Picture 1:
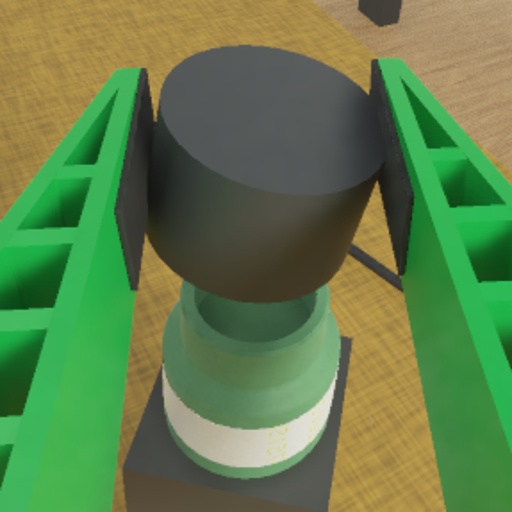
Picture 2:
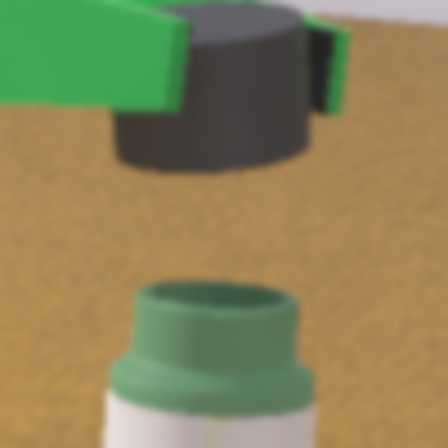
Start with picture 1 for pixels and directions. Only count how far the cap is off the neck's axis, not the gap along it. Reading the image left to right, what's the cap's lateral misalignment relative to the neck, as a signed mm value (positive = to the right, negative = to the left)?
-2 mm
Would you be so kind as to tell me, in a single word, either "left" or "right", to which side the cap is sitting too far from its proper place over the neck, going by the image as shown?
left
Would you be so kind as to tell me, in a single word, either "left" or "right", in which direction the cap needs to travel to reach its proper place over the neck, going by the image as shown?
right
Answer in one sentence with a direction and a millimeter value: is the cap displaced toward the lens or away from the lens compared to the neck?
It is displaced 5 mm toward the lens.
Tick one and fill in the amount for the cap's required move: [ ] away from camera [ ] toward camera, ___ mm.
Away from camera, 5 mm
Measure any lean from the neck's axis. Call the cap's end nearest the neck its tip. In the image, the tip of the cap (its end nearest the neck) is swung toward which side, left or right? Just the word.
left
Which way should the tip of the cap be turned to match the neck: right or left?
Right
